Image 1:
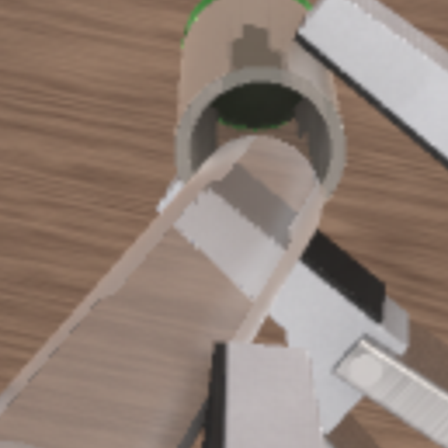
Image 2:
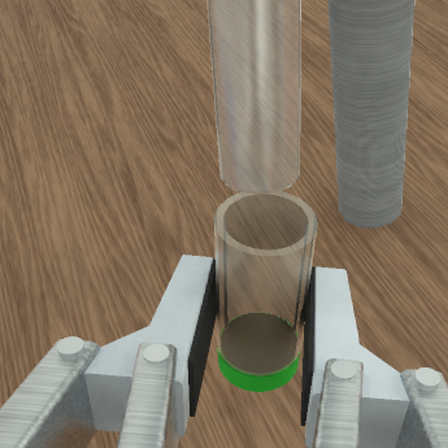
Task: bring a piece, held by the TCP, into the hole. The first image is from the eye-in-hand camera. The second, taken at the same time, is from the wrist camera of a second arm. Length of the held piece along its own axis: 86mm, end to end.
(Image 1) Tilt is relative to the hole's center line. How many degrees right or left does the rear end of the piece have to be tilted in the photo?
13° right.

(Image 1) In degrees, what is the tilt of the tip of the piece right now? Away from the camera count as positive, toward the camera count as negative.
+5°

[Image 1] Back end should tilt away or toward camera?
away

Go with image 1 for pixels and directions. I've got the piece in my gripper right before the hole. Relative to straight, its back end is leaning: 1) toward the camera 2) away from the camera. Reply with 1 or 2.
1

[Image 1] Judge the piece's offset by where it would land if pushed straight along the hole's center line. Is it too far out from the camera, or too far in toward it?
Too far out from the camera, 1.8 mm.

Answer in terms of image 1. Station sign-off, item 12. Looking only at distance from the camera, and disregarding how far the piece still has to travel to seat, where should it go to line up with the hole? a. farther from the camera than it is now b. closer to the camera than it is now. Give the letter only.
b
